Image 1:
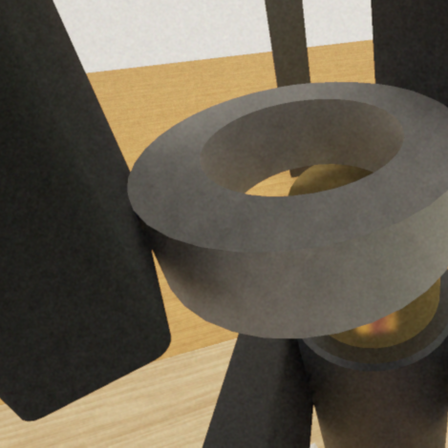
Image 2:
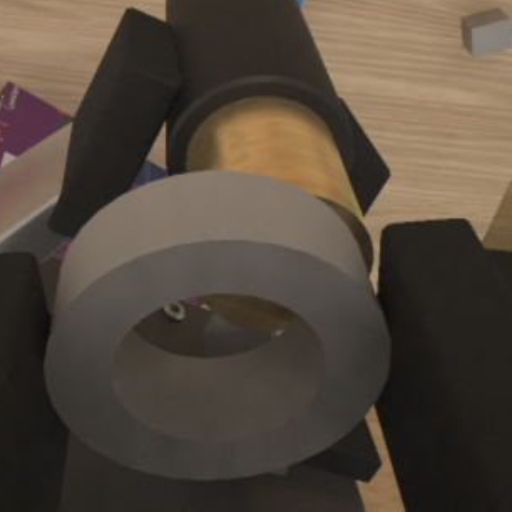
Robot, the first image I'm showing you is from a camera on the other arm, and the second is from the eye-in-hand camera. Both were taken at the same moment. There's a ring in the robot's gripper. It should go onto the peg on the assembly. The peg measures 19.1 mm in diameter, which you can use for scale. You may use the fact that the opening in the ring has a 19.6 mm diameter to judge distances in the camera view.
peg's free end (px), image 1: (365, 189)
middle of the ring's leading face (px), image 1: (315, 210)
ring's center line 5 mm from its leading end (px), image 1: (309, 172)
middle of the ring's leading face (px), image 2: (212, 292)
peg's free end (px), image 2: (282, 265)
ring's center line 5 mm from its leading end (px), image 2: (215, 333)
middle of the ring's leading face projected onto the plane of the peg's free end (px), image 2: (211, 282)
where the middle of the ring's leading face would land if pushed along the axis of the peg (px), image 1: (316, 219)

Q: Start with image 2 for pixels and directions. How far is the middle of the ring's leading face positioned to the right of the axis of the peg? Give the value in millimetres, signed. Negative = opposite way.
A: -7.6

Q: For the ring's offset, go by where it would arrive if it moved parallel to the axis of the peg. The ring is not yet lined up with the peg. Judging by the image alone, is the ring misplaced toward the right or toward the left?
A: Toward the left

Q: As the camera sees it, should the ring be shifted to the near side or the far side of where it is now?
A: the near side

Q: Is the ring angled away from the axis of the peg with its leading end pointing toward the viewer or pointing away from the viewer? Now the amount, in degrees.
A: 0°
